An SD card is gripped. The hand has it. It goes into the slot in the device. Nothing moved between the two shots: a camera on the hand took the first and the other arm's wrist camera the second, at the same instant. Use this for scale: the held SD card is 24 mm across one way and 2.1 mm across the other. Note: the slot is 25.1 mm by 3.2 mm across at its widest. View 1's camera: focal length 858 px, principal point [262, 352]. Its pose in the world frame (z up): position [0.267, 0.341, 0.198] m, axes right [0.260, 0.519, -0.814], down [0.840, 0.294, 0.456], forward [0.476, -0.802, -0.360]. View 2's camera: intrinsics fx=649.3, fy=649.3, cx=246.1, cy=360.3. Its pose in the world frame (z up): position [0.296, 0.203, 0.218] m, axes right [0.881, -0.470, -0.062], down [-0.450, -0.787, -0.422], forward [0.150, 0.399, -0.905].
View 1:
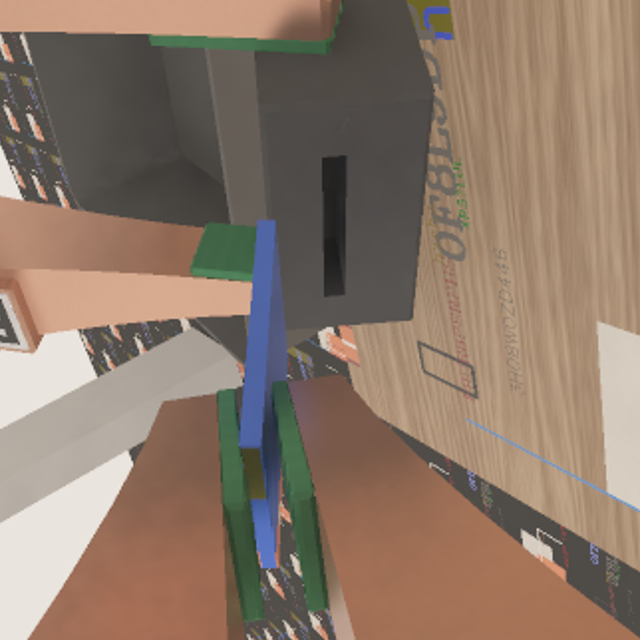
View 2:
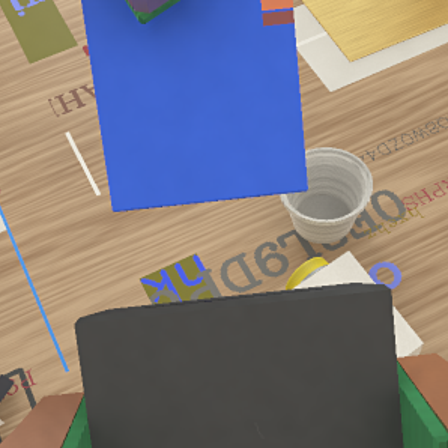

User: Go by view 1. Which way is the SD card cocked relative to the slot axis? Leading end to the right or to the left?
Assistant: right
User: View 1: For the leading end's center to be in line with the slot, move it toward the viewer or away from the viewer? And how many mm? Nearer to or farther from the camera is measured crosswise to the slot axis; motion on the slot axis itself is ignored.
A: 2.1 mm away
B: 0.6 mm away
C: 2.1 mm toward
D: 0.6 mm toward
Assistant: A
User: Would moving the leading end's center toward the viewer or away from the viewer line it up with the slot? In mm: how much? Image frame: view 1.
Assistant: away, 2.1 mm
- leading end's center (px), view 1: [274, 292]
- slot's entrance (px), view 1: [334, 231]
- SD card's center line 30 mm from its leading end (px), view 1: [261, 497]
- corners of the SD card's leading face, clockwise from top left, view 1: [257, 219], [275, 219], [287, 354], [272, 354]
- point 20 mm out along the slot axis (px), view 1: [350, 339]
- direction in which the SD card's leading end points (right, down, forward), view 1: [0.05, -0.75, 0.65]
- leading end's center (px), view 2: [210, 201]
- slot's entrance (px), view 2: [234, 298]
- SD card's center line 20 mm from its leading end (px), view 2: [190, 26]
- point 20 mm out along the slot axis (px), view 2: [218, 151]
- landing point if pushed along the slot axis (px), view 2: [222, 302]
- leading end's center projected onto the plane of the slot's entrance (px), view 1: [269, 228]
